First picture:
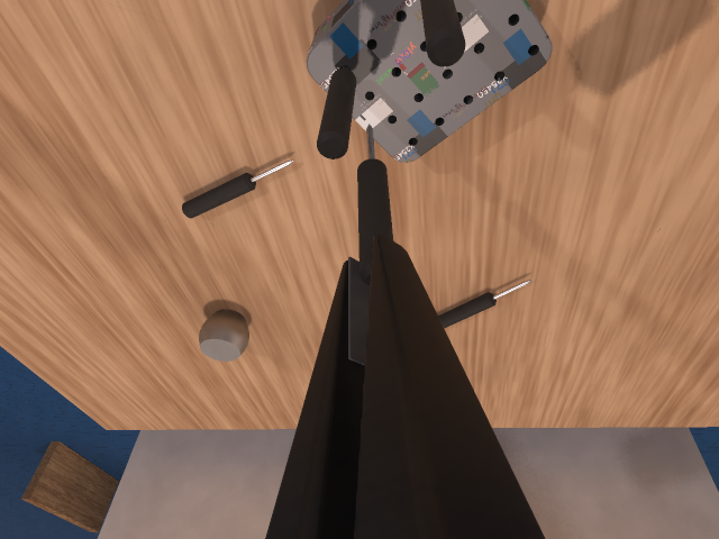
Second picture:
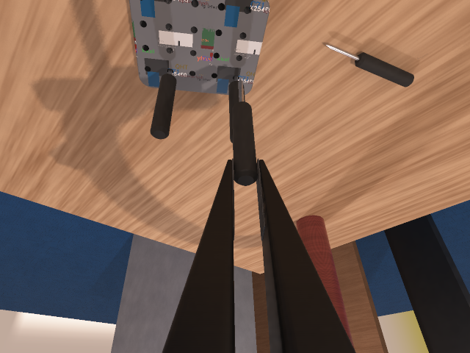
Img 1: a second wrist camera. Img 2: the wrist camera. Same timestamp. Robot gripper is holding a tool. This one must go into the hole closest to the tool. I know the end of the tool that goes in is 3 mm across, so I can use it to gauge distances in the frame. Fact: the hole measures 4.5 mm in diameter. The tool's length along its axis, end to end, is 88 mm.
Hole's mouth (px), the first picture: (369, 95)
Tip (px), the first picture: (369, 124)
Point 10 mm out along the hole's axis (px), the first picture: (368, 105)
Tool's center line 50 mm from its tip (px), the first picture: (373, 198)
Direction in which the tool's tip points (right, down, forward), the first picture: [0.00, -0.75, 0.66]
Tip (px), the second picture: (240, 79)
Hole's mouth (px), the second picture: (239, 58)
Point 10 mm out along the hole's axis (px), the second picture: (239, 66)
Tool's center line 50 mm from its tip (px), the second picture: (242, 127)
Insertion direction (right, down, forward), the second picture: [-0.02, -0.80, 0.60]
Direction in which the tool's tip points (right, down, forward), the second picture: [0.00, -0.75, 0.66]
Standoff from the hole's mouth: 26.3 mm
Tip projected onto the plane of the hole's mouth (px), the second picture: (238, 57)
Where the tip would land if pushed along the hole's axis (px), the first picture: (371, 96)
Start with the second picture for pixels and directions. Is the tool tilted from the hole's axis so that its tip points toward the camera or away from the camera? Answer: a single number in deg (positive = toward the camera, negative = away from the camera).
-4
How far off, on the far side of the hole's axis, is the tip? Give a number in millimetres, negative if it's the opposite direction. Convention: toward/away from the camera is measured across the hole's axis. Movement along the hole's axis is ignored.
-0.8
